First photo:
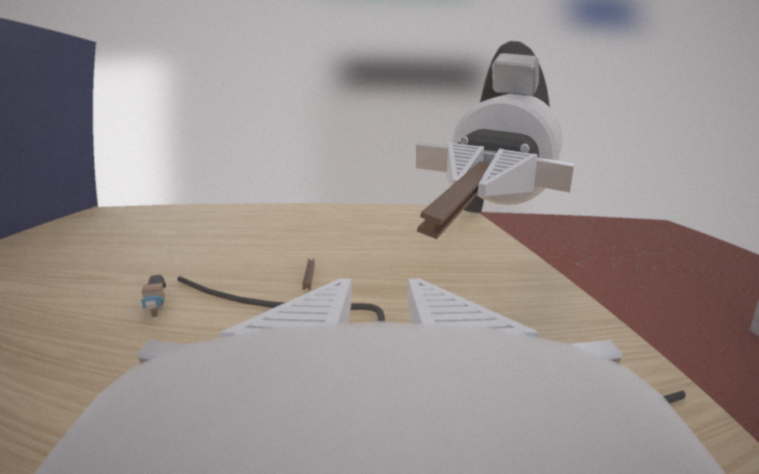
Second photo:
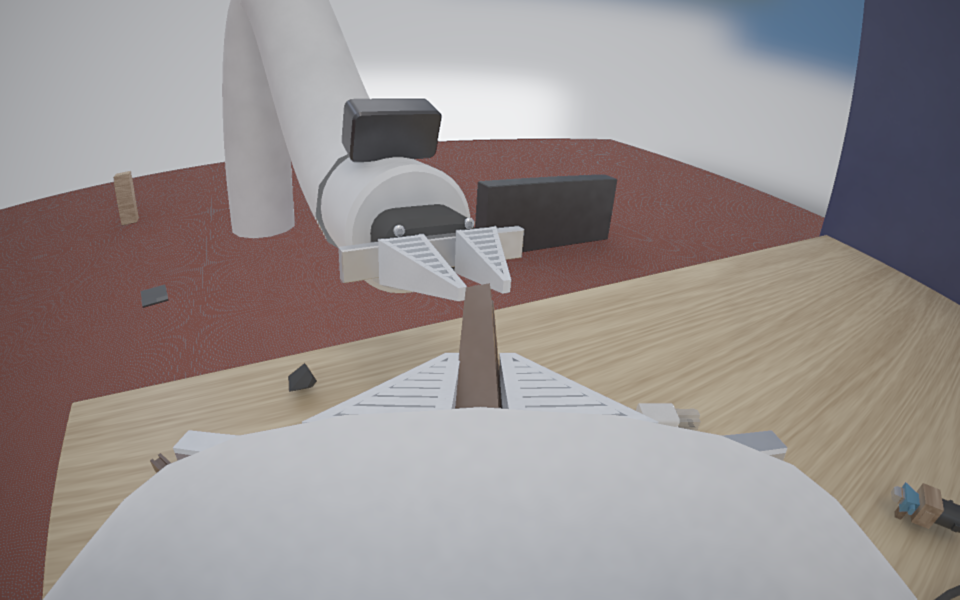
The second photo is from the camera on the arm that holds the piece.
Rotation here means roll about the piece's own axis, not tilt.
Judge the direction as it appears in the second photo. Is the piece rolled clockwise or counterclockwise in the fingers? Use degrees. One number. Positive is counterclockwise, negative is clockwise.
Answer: +11
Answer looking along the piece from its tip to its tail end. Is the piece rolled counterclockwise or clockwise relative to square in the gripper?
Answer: Clockwise
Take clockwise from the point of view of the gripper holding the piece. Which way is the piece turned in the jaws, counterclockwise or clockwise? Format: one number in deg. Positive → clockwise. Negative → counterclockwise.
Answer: -11
